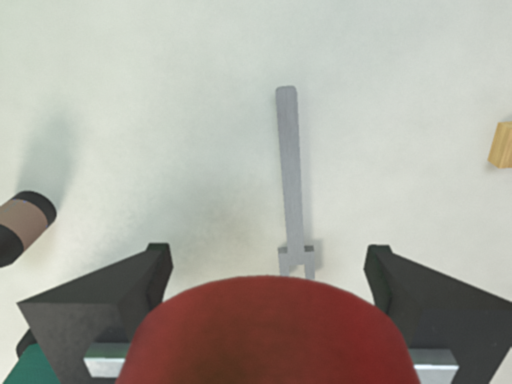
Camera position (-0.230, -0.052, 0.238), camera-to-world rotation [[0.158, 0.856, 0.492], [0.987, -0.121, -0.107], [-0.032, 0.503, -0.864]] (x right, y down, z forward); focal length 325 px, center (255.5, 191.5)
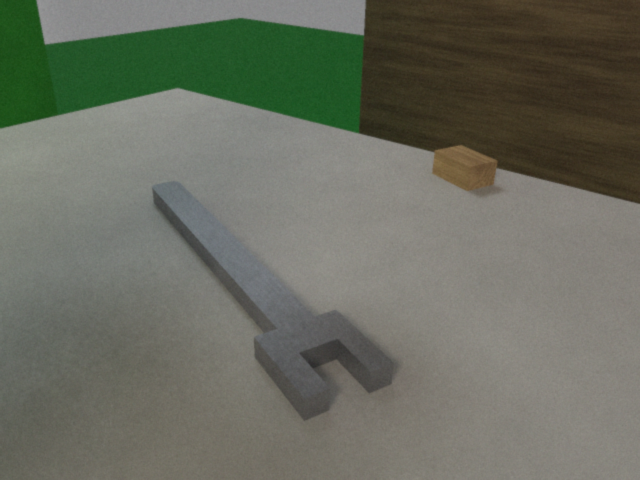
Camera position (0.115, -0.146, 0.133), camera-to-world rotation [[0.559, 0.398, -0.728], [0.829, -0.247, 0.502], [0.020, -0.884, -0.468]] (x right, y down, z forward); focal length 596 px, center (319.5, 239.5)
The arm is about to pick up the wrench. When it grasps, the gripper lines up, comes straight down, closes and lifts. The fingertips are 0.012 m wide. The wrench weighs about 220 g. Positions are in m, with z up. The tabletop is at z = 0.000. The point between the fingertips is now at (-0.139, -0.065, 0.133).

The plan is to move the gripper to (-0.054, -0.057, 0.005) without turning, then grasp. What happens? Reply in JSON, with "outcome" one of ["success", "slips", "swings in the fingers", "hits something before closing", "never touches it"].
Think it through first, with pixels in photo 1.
Open fingertips: (244, 230) and (335, 231)
Their height above the table: 0.005 m
Way in: clear.
The fingers overlap it by 0.004 m from their tips.
Width at the pads: 0.015 m
Once gripped, the pads press on it head-on.
Weight: about 220 g
Center of mass: (293, 206), 0.026 m horizontally from the middle of where it's gripped
The pads can hold that.
Answer: {"outcome": "success"}
